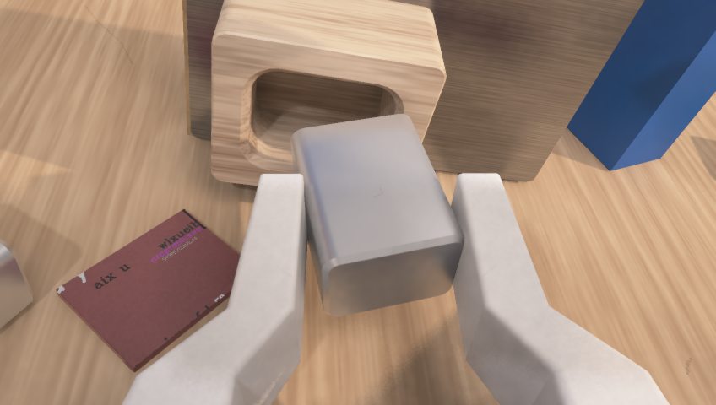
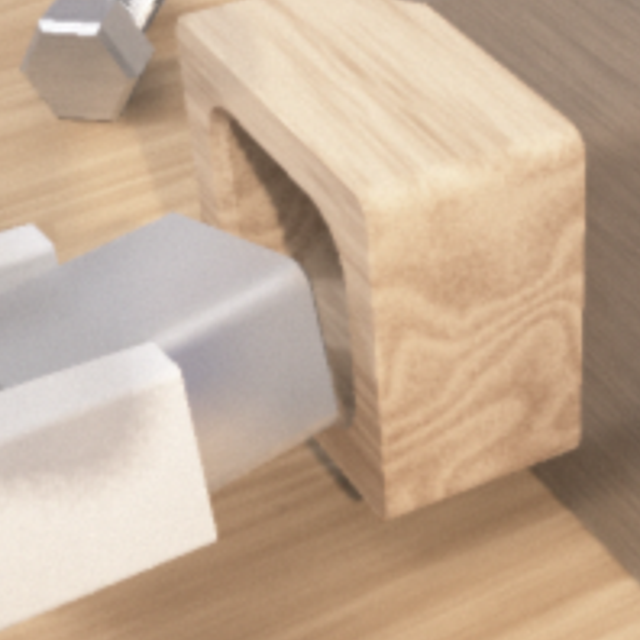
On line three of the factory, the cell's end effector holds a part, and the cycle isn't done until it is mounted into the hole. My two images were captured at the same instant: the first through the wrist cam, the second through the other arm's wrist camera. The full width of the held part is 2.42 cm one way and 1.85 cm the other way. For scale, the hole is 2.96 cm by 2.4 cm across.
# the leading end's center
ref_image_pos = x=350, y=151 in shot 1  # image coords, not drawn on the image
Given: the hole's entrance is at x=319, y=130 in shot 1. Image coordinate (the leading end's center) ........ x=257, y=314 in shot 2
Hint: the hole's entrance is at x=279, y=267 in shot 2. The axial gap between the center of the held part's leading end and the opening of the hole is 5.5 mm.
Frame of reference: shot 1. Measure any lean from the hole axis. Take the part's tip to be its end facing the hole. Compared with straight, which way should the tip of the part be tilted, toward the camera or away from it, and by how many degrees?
Away from the camera, 2°
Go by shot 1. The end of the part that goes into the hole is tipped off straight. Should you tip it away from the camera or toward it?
away
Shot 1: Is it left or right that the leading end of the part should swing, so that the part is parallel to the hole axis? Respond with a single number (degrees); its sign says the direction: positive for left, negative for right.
-13
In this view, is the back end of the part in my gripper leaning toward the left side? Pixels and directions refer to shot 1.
No
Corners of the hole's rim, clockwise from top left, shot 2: x=208, y=103, x=335, y=235, x=351, y=434, x=233, y=295
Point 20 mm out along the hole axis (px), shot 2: x=97, y=325
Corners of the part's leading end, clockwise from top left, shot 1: x=293, y=129, x=406, y=113, x=399, y=170, x=299, y=187
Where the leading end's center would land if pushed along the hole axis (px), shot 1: x=350, y=134
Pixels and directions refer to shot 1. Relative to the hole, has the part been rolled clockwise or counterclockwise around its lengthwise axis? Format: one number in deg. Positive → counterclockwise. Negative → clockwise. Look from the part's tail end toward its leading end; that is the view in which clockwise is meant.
10
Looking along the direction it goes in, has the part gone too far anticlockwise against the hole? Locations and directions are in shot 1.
Yes
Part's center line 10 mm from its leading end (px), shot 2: x=176, y=356
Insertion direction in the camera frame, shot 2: [0.86, -0.34, 0.37]
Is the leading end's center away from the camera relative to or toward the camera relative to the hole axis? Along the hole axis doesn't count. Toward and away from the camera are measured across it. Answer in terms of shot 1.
Away
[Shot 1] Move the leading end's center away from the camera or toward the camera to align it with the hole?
Toward
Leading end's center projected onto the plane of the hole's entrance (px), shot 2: x=307, y=298
